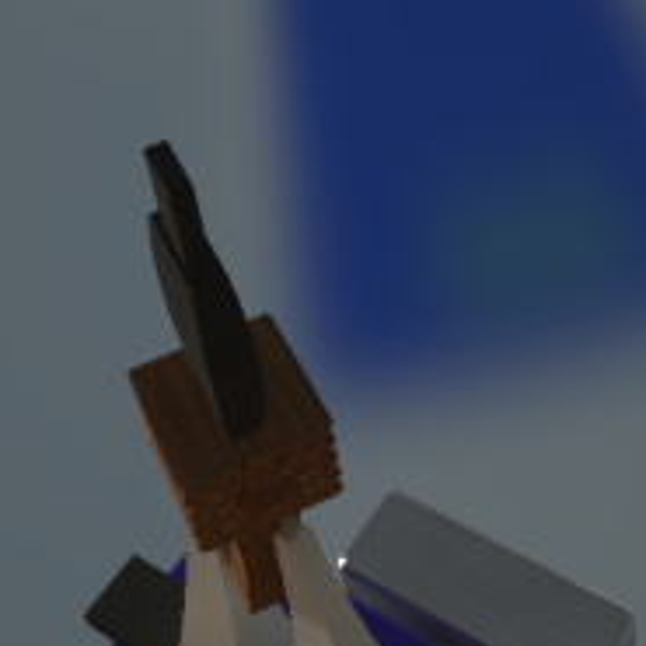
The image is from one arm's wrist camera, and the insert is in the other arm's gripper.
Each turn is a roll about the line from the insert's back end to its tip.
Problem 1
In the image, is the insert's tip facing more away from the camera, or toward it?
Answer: toward

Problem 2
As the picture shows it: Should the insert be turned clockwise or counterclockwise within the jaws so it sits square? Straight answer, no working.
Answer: counterclockwise

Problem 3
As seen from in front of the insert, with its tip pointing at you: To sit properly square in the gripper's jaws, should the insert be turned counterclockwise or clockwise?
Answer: counterclockwise

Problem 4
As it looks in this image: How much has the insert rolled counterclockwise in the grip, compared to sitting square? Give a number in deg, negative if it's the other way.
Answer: -30.9
